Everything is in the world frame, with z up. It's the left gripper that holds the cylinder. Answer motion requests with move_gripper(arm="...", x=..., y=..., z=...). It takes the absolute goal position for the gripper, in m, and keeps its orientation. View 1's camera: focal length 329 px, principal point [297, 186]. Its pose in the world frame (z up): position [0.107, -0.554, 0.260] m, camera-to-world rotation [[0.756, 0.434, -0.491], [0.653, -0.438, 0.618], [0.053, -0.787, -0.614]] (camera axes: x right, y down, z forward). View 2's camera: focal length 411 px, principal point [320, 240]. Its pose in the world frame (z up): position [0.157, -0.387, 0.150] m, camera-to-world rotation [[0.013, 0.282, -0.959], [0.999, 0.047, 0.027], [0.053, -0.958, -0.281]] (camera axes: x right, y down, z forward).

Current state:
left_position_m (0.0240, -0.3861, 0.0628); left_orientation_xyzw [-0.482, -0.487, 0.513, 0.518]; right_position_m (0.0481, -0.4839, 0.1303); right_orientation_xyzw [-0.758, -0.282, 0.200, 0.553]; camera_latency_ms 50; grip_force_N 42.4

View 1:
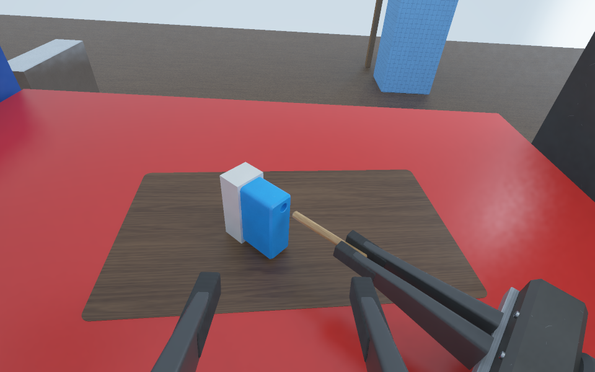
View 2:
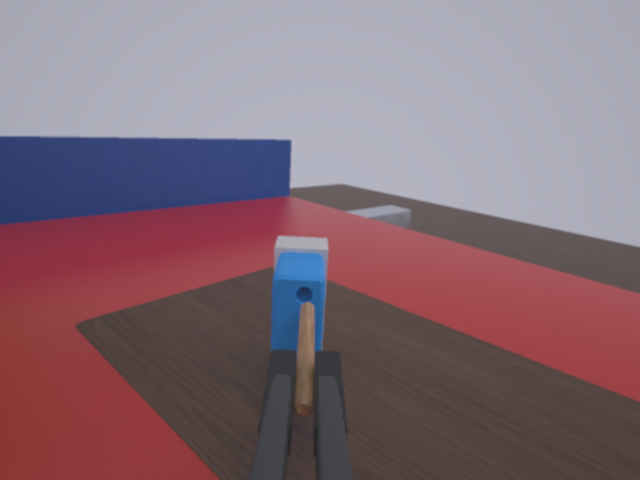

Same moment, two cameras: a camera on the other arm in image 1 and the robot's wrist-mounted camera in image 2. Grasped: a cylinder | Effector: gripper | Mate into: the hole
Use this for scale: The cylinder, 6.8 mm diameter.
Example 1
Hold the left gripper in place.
move_gripper(arm="left", x=0.0240, y=-0.3861, z=0.0628)

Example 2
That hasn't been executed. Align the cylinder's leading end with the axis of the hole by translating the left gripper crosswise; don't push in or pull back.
move_gripper(arm="left", x=0.0240, y=-0.3880, z=0.0645)
